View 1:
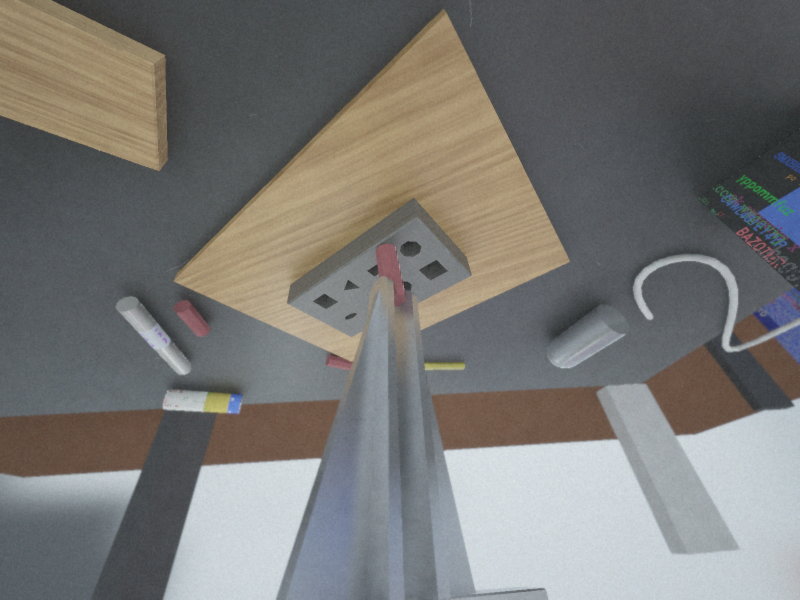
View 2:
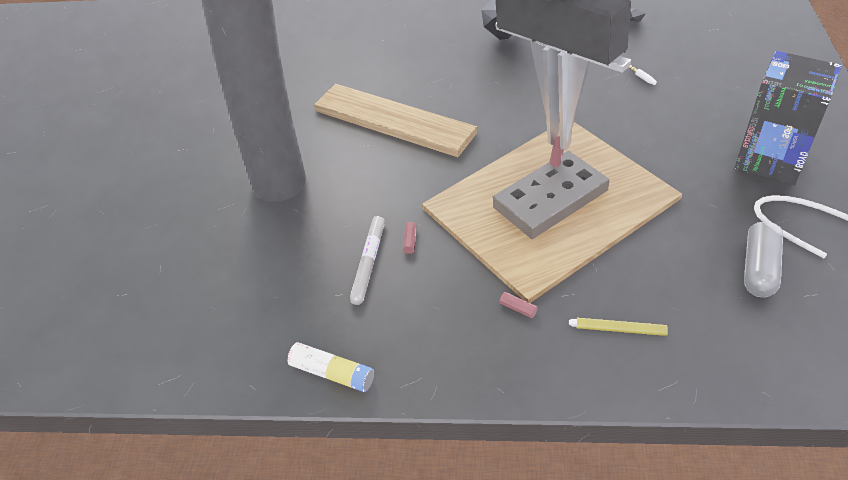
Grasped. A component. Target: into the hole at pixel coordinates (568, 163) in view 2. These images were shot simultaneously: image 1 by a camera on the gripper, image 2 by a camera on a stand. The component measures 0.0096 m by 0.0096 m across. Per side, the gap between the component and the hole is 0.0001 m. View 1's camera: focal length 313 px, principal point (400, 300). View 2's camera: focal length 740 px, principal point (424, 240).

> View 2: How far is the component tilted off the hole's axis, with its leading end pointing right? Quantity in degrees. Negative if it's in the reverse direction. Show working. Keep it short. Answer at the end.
Leading end at (555, 162)
20 mm back along its center line: (558, 147)
If it were straight, that would be at (556, 146)
The difference has a component of 2.3 px right
At about 1.14 px/mm, that's 2.3 / 1.14 = 2.0 mm
Its tail end leans asin(2.0 / 20) = 6° that way, so its leading end points left
Final answer: -6

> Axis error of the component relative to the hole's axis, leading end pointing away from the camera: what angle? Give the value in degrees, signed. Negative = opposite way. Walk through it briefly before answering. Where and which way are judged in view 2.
If it were straight, the component would be seen about 48° from end-on
It's seen about 45° from end-on
Its tail end leans 48 - 45 = 3° towards the camera, so its leading end points away from the camera
Final answer: 3

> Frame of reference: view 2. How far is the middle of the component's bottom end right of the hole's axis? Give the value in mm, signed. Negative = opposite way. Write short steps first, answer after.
Leading end at (555, 162), hole at (568, 163)
Gap along the axis ≈ 0.7 mm
Pushed straight in, it lands at (555, 163)
Its miss has a component of 13.1 px left
Scale that way ≈ 1.12 px/mm
Offset = 13.1 / 1.12 = 11.7 mm
Final answer: -11.7
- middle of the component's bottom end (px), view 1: (386, 251)
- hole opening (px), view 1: (410, 249)
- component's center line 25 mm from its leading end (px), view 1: (393, 293)
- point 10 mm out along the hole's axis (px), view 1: (412, 264)
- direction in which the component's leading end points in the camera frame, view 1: [-0.15, -0.83, 0.54]
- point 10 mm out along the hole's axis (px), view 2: (568, 154)
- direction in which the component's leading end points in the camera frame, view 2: [-0.01, 0.61, 0.79]
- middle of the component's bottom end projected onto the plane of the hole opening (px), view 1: (386, 249)

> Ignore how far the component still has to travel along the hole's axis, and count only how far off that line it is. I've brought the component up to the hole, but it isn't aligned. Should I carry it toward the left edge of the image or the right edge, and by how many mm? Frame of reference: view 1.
The right edge, 11.8 mm

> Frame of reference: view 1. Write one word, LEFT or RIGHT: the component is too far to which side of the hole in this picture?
LEFT

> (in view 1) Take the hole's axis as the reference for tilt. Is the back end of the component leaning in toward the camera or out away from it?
away

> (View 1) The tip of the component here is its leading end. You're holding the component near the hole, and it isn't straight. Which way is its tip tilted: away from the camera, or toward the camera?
toward

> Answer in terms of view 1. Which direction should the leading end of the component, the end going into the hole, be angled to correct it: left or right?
right

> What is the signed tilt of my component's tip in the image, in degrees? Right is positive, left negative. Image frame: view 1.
-5°
